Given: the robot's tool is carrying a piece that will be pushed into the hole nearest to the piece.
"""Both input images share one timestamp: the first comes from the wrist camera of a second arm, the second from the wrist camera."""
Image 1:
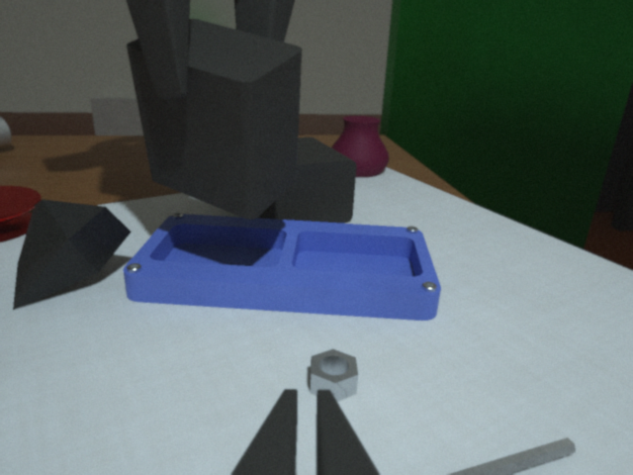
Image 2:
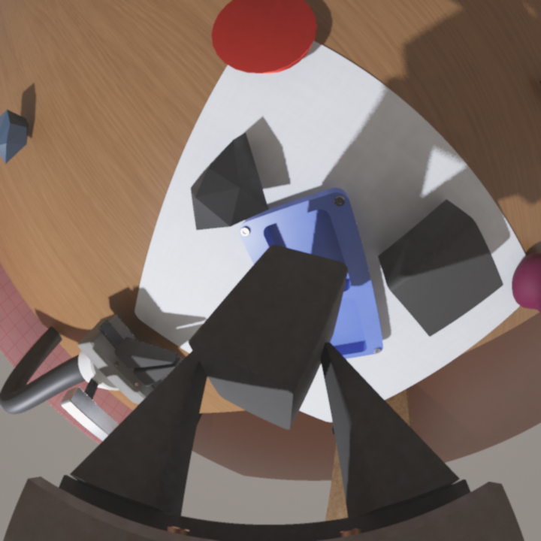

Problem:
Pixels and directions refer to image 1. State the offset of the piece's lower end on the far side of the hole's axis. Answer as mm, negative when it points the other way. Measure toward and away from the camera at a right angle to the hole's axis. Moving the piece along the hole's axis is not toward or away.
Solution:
-1.0

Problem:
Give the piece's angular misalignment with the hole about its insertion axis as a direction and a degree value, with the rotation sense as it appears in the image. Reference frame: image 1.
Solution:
clockwise 24 deg

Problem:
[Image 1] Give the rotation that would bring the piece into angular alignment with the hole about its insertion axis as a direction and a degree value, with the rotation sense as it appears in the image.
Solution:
anticlockwise 24 deg

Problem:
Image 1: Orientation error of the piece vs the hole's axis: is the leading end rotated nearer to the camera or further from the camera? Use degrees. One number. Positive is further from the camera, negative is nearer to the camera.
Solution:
+17

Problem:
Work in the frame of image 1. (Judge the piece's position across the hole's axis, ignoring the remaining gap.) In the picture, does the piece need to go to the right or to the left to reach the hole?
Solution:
It needs to go to the left.

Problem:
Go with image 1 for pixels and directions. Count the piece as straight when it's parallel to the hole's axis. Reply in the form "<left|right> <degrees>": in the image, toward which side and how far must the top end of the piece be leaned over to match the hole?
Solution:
right 2

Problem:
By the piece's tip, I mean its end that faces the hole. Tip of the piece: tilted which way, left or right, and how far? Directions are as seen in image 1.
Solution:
2° to the right
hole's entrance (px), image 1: [222, 243]
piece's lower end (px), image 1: [225, 177]
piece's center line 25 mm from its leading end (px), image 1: [221, 129]
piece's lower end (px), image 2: [304, 296]
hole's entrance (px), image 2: [309, 260]
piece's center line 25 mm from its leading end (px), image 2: [284, 331]
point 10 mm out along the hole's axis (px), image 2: [307, 268]
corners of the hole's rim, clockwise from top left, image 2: [260, 228], [326, 206], [352, 289], [294, 302]
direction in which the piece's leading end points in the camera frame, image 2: [0.46, -0.59, 0.66]
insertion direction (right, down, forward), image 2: [0.22, -0.52, 0.83]
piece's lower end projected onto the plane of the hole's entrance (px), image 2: [309, 263]
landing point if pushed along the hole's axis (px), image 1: [227, 244]
